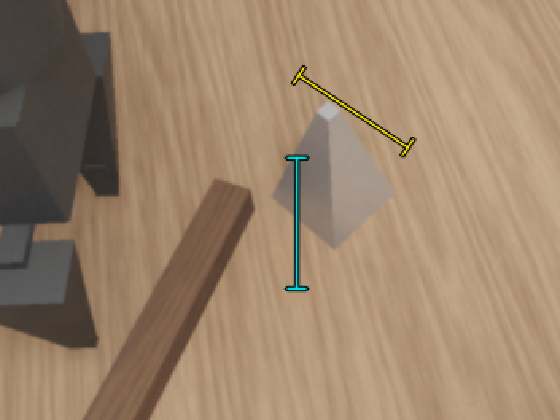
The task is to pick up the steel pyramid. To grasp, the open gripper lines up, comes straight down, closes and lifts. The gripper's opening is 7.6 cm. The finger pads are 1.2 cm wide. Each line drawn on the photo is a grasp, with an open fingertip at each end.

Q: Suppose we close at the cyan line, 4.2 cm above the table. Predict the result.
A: A finger hits the steel pyramid on the way in.
